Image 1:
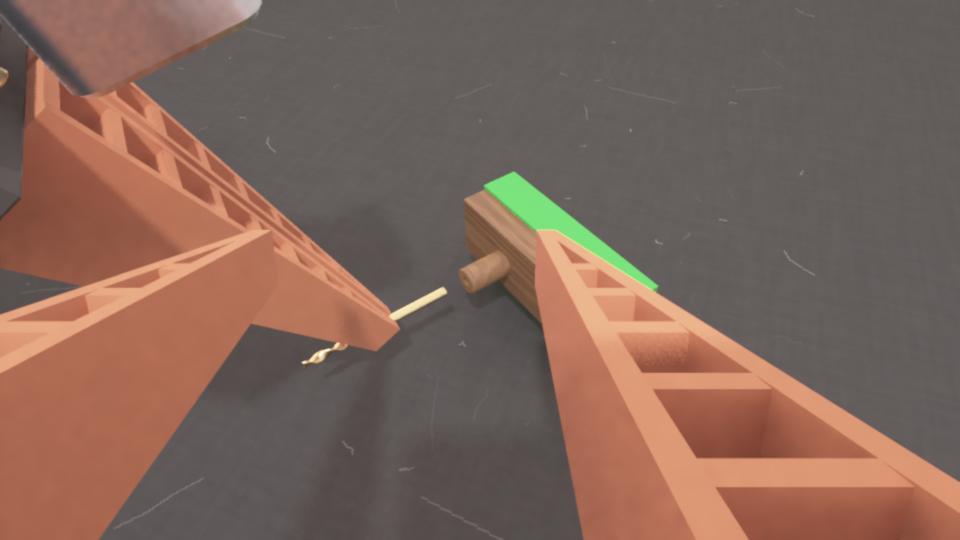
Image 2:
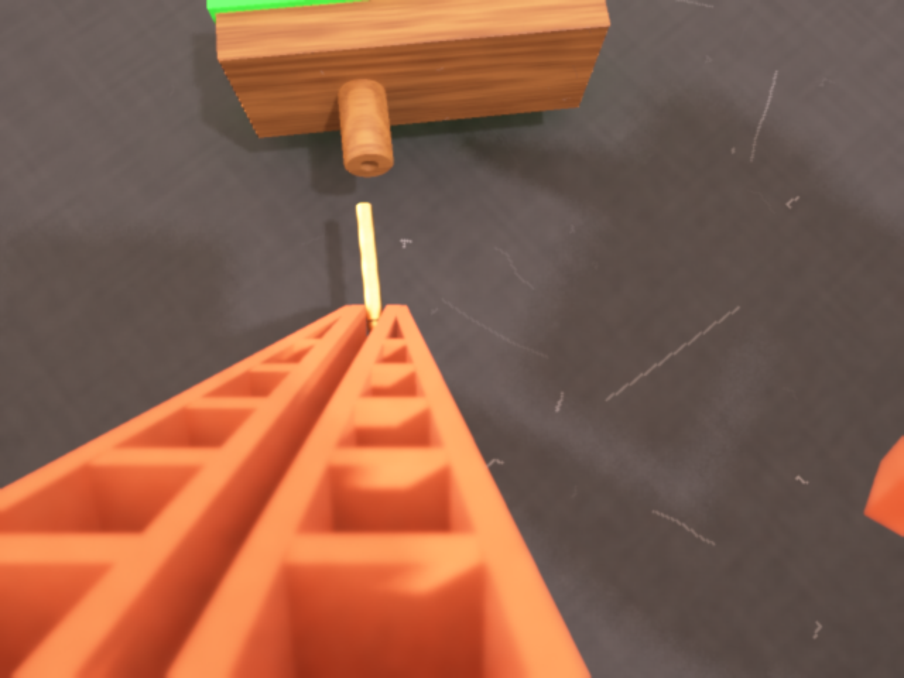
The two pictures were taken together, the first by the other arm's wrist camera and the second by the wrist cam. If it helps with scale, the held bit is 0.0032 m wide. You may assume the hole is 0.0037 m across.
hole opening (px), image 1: [466, 281]
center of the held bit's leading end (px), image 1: [445, 291]
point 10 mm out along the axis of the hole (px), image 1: [441, 294]
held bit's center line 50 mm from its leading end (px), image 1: [309, 362]
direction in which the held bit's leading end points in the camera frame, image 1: [0.82, -0.42, 0.39]
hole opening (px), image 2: [369, 165]
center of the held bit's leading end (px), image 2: [363, 205]
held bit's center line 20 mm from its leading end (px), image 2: [373, 304]
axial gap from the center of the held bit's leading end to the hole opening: 7.4 mm
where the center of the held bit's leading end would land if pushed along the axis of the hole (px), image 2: [360, 170]
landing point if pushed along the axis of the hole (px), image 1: [463, 281]

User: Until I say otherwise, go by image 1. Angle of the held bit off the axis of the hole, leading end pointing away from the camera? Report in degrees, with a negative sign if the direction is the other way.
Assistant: 0.0

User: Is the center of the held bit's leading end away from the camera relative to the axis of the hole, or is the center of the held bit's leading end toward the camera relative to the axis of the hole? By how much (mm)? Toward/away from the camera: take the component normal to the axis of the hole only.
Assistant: away, 2.3 mm

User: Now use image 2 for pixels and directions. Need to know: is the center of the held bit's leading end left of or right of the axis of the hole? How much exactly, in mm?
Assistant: left, 1.7 mm
